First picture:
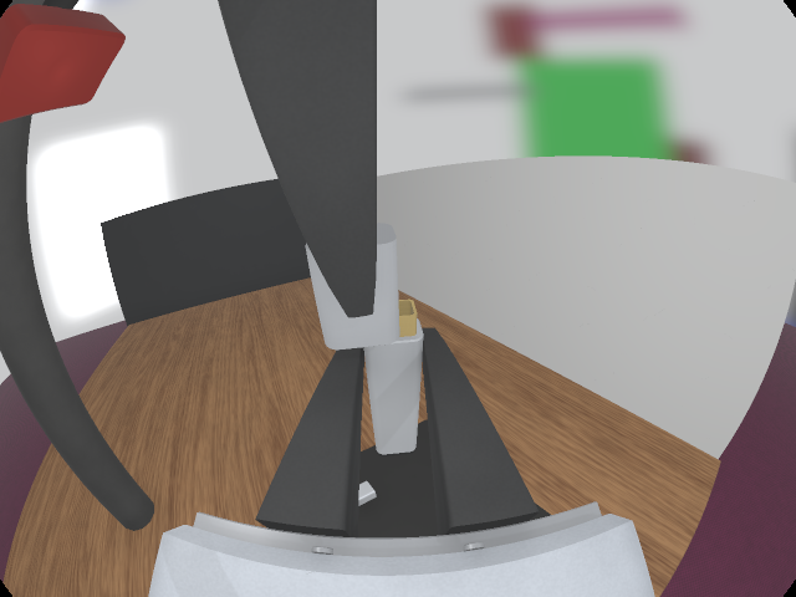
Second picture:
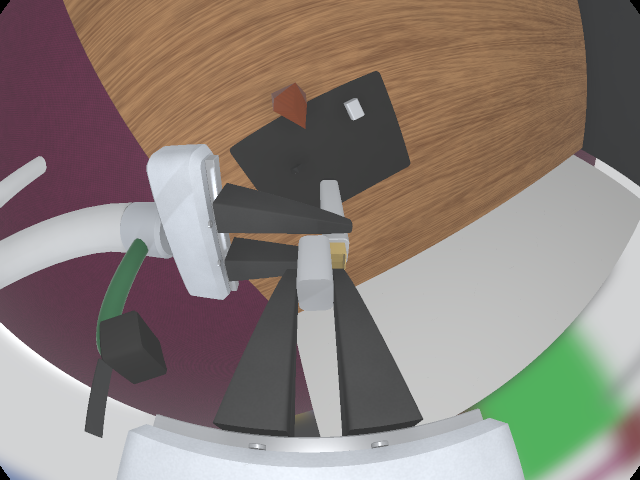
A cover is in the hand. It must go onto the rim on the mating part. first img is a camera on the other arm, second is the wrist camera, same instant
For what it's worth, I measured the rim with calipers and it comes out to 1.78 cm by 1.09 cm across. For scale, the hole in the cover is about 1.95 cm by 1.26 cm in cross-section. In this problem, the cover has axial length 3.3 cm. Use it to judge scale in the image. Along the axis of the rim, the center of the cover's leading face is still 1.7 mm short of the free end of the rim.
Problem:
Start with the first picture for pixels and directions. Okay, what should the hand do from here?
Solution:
Move the cover 10.9 mm right and 14.1 mm to the far side. Then guide it straight on.
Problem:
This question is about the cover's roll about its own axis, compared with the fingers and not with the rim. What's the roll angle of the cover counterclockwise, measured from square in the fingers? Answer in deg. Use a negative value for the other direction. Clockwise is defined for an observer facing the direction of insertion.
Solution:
2
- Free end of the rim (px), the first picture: [391, 308]
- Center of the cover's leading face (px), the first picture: [361, 330]
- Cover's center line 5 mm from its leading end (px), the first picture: [360, 318]
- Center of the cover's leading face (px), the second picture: [314, 251]
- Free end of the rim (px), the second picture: [337, 263]
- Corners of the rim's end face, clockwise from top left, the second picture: [328, 252], [346, 252], [344, 272], [327, 273]
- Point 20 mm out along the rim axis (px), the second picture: [339, 288]
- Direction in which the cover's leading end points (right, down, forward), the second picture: [-0.03, -0.61, 0.79]
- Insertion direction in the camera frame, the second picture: [-0.02, -0.63, 0.78]
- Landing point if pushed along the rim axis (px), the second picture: [314, 249]
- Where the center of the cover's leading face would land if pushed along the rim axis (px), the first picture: [362, 334]
